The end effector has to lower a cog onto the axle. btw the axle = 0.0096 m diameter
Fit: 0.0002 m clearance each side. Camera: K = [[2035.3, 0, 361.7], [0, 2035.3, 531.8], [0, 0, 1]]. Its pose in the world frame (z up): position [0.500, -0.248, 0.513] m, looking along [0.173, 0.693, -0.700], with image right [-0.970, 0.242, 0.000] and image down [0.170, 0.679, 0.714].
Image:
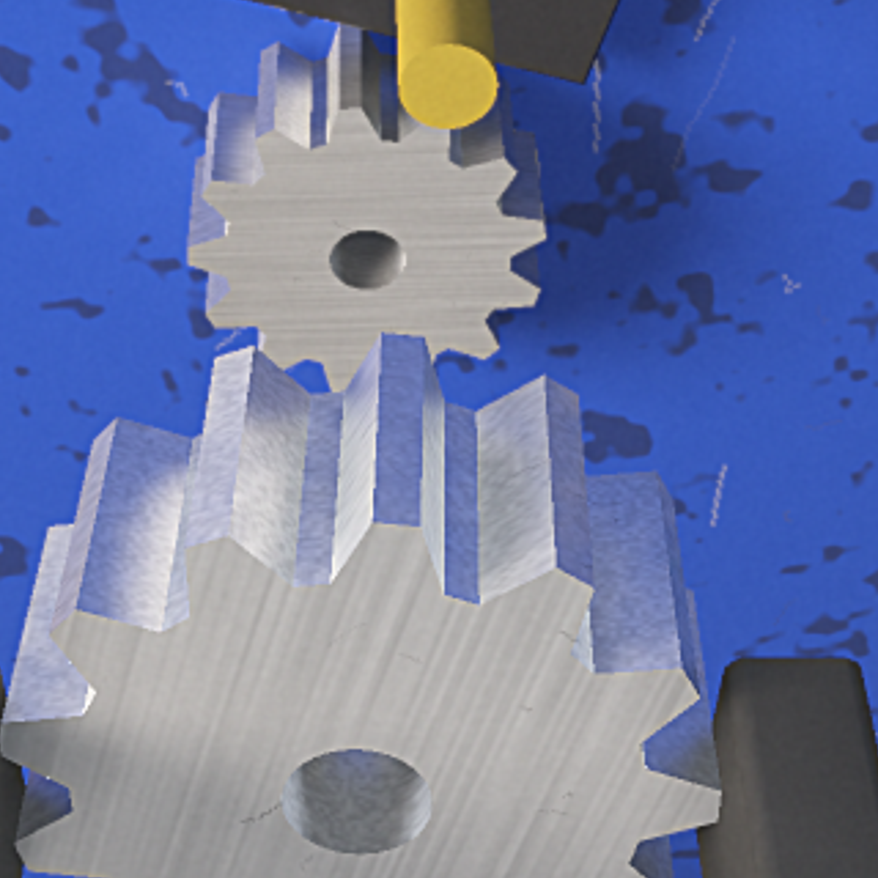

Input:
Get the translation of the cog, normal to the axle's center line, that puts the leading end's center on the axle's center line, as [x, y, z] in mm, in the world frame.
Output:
[-7.8, 1.7, 0.0]
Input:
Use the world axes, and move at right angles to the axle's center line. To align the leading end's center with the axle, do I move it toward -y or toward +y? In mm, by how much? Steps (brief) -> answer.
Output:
Move to the right ≈ 8.0 mm, along [-0.98, 0.20, 0.00]
Move further from the camera ≈ 0.1 mm, along [0.20, 0.98, 0.00]
y: 8.0 × 0.2 + 0.1 × 0.98 = 1.7 mm
Answer: +y, 1.7 mm
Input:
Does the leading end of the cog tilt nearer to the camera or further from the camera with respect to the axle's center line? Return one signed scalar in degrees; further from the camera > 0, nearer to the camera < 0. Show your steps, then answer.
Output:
If it were straight, the cog would be seen about 48° from end-on
It's seen about 41° from end-on
Its tail end leans 48 - 41 = 7° nearer to the camera, so its leading end points further from the camera
Answer: +7
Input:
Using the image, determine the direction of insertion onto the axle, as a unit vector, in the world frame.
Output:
[0.00, 0.00, -1.00]
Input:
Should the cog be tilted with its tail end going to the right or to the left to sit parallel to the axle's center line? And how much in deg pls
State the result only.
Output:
Right, 2 deg
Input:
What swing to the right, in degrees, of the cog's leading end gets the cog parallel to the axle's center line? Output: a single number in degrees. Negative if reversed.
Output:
-2
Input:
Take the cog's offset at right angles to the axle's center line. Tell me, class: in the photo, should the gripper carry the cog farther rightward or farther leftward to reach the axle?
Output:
It should carry it farther rightward.
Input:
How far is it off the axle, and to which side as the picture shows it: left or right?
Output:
8.0 mm to the left
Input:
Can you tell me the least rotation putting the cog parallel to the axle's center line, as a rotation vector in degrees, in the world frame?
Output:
[-7, 0, 0]
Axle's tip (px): (448,87)
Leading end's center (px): (366,603)
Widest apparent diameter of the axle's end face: 99 px
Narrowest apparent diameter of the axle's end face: 84 px
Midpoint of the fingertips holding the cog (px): (362,738)
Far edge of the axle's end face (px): (448,128)
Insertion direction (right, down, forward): [0.00, -0.71, 0.70]
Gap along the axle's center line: 67.6 mm
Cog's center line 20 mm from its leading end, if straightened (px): (367,822)
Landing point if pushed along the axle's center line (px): (365,89)
